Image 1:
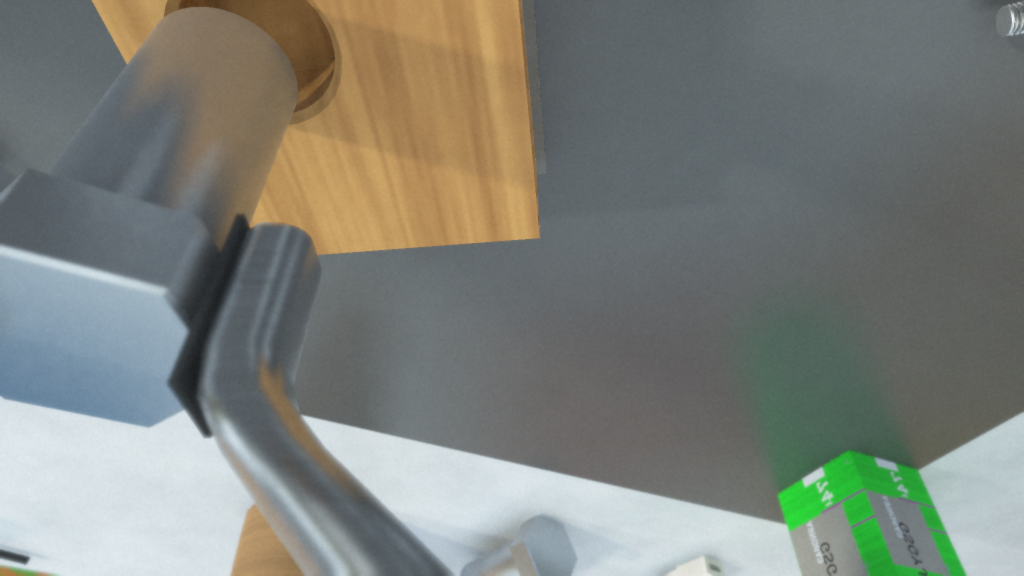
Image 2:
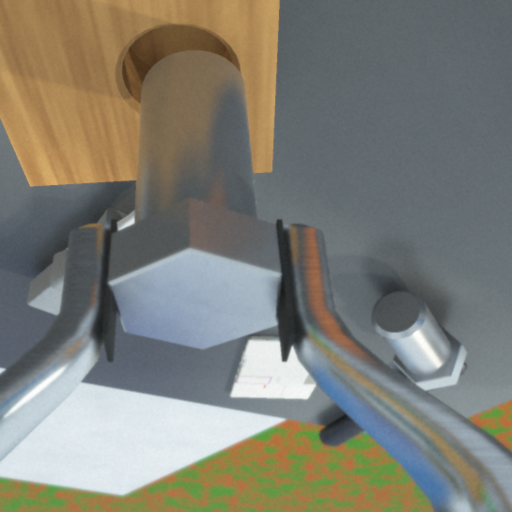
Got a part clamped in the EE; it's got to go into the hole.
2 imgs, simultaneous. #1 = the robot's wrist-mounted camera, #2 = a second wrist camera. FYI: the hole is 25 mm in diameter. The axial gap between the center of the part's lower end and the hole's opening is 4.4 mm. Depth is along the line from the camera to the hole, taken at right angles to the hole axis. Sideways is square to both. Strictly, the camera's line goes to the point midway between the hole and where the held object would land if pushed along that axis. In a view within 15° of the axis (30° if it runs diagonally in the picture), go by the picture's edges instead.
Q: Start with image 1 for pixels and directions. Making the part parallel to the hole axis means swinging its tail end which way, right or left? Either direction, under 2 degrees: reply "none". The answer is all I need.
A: none

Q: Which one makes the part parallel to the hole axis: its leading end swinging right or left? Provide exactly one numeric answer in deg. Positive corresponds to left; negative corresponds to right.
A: -1

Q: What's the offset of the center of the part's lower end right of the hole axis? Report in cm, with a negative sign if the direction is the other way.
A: -0.21

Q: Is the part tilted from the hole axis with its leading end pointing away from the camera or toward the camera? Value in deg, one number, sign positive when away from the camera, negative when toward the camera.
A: -1

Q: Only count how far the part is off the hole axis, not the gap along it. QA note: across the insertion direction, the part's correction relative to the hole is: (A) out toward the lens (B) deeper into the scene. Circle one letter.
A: A

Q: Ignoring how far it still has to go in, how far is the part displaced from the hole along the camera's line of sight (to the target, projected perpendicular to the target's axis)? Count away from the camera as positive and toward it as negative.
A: +2.8 mm
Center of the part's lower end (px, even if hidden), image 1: (228, 70)
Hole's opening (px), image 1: (255, 52)
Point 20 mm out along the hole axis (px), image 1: (218, 120)
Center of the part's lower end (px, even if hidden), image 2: (193, 88)
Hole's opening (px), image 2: (177, 78)
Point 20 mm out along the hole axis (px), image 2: (177, 143)
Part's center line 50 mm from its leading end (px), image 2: (196, 279)
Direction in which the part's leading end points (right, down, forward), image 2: [0.00, -0.82, 0.57]
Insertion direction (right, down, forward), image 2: [0.00, -0.84, 0.55]
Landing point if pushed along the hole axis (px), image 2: (193, 75)
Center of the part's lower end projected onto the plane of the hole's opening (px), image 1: (235, 56)

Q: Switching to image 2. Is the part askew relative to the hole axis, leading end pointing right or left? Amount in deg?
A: 0 degrees
